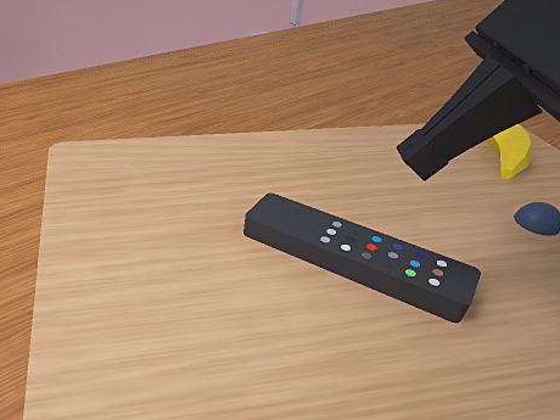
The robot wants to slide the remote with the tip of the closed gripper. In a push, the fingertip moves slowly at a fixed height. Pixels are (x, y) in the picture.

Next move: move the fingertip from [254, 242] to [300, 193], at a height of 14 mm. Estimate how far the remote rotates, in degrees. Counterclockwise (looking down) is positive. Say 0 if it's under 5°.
-41
